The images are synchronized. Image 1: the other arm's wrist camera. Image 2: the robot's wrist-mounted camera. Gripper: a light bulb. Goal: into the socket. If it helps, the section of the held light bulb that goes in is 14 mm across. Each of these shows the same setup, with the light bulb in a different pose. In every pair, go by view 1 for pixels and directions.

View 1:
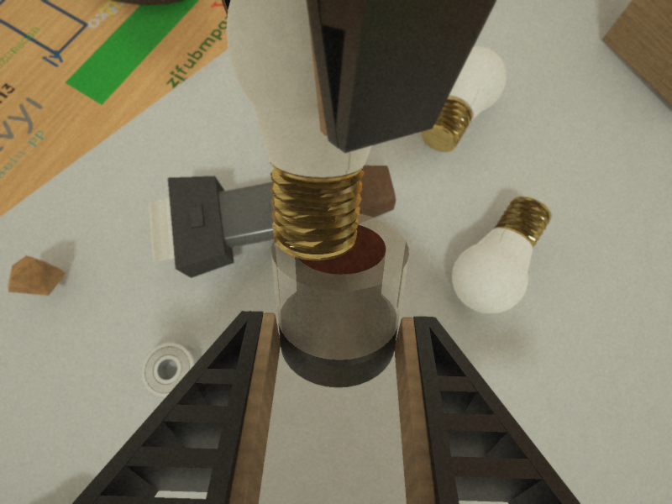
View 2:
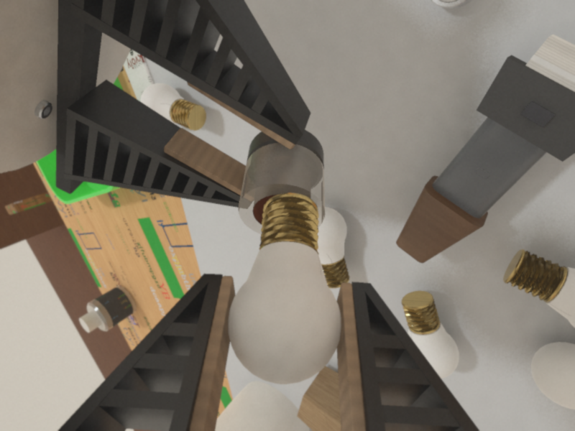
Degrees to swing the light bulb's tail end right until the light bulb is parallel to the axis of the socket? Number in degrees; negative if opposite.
-2

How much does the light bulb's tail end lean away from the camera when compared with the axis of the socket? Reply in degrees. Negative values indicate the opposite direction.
1

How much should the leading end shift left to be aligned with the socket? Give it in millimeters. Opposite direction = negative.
-4.1

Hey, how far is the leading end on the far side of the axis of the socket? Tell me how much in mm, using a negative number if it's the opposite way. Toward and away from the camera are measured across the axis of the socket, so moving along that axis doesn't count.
0.7
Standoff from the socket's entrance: 1.0 mm

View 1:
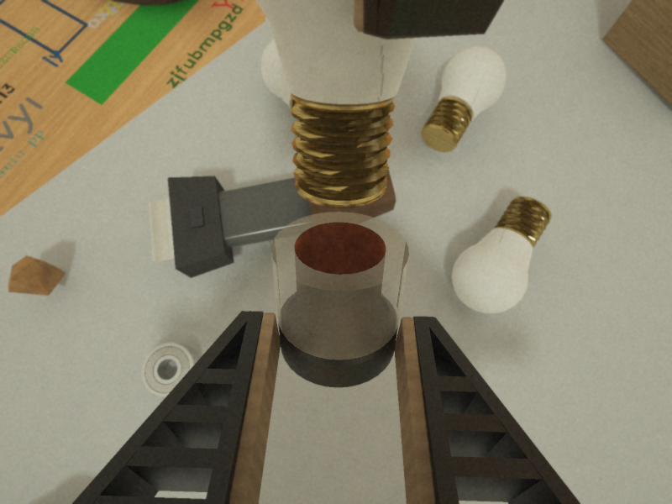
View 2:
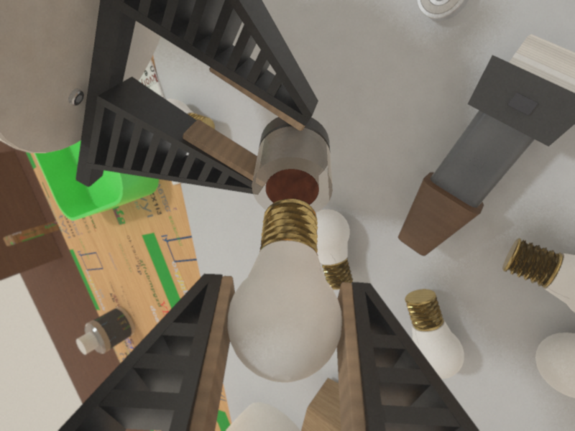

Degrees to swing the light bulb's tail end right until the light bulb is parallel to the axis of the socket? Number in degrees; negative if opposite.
0

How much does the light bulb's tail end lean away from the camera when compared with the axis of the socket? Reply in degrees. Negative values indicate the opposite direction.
0

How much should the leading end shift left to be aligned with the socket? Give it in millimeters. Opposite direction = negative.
-0.2

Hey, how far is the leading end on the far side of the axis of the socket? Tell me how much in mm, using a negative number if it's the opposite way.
-0.1
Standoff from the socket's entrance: 10.7 mm

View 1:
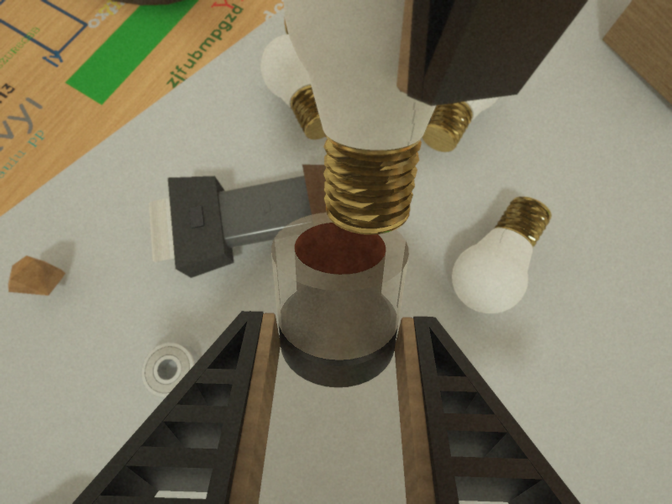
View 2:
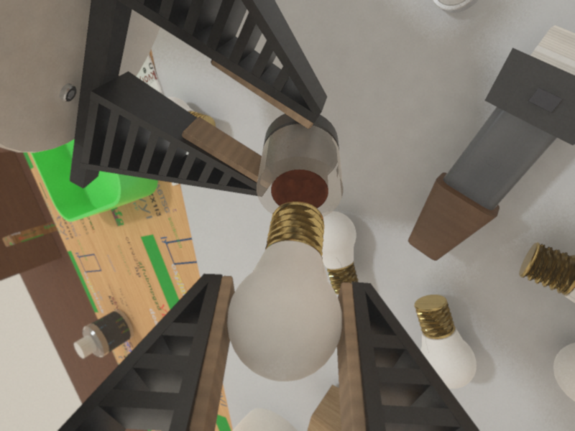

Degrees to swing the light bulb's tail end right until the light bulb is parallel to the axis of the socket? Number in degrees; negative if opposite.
0

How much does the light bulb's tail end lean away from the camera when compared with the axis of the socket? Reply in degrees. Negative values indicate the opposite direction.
-5

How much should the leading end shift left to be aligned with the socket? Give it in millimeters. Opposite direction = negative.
4.1

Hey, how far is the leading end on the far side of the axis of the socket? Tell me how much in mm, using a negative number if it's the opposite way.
2.4
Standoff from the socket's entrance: 5.5 mm

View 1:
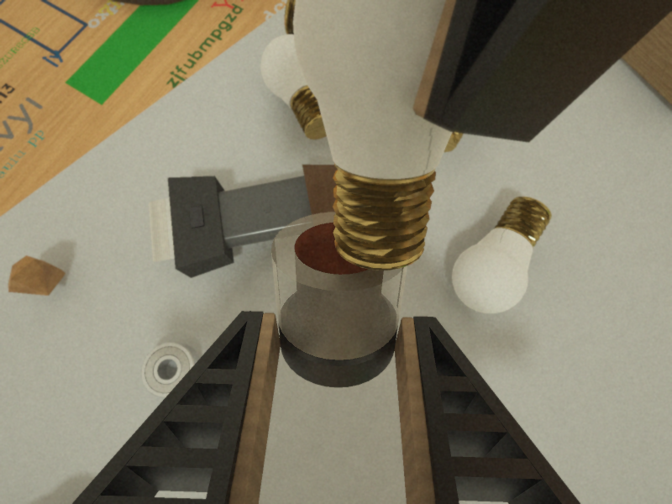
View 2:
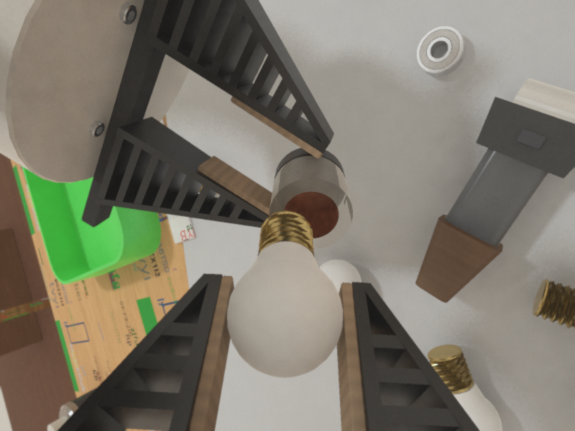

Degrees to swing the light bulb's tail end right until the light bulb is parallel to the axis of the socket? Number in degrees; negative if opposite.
1

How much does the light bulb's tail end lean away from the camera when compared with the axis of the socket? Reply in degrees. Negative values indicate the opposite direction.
2

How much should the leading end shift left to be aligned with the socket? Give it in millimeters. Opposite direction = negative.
6.1

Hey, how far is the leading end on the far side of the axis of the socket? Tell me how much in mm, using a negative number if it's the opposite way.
-3.8
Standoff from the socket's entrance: 3.1 mm
